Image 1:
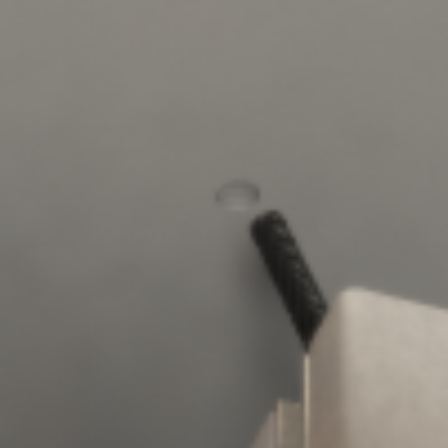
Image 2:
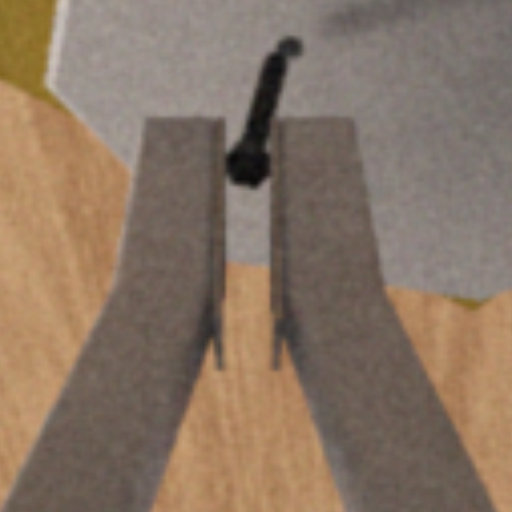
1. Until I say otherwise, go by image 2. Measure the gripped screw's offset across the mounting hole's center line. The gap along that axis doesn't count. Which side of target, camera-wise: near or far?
Near.

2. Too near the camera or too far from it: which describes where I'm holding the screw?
Too near the camera.

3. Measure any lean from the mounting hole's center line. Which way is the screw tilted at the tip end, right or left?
Right

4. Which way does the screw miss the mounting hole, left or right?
left

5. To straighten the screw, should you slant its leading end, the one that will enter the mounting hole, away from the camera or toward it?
toward

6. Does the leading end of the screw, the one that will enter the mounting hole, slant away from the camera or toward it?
away

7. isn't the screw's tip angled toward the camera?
no
